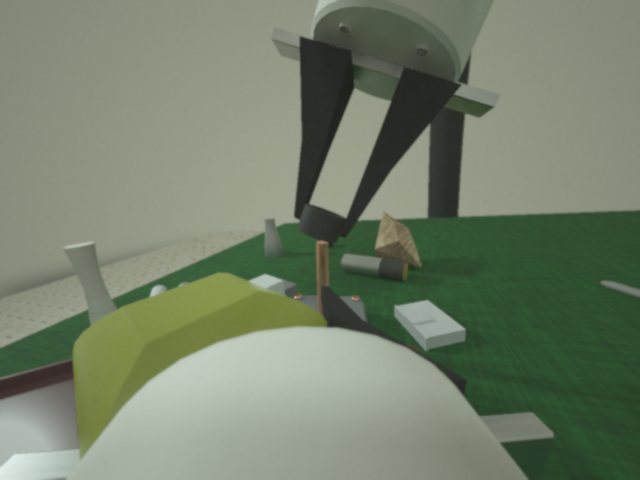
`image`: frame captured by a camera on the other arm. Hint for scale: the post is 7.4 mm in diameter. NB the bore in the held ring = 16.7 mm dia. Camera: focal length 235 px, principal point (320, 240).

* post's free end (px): (322, 242)
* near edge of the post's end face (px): (322, 243)
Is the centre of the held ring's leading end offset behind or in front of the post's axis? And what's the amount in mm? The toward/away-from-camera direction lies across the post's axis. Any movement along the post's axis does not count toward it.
Hard to tell from this view: probably between 12.0 mm in front and 2.0 mm in front. A closer look or another angle would help.
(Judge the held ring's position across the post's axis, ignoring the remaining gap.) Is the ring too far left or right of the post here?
left
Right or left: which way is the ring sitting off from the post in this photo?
left
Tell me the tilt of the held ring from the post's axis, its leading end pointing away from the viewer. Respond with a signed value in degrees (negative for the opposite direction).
-2
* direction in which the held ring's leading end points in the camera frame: [-0.34, 0.91, 0.21]
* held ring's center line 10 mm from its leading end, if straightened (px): (316, 217)
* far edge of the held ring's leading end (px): (317, 230)
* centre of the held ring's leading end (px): (317, 234)
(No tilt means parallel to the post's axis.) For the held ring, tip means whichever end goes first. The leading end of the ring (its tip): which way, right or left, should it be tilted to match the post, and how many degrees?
Right, 21°
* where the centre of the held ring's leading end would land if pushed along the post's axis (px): (317, 244)
